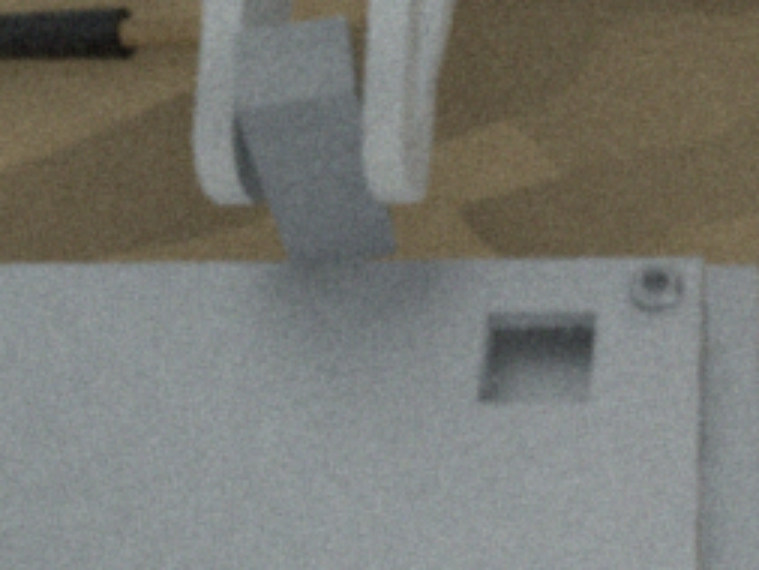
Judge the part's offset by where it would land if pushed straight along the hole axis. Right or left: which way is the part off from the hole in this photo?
It's off to the left.

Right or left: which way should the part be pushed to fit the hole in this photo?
It should be pushed to the right.

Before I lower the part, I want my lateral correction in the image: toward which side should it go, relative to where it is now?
The right.

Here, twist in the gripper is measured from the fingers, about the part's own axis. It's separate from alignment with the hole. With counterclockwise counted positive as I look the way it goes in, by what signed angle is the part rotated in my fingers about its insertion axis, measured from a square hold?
14°

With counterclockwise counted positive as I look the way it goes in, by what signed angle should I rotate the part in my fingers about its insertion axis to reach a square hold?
-14°

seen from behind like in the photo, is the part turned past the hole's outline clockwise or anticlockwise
anticlockwise

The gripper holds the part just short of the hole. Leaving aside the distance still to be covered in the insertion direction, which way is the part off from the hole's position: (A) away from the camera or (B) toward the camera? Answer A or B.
A

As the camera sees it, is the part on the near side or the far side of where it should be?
the far side

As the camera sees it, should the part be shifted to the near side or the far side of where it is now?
the near side
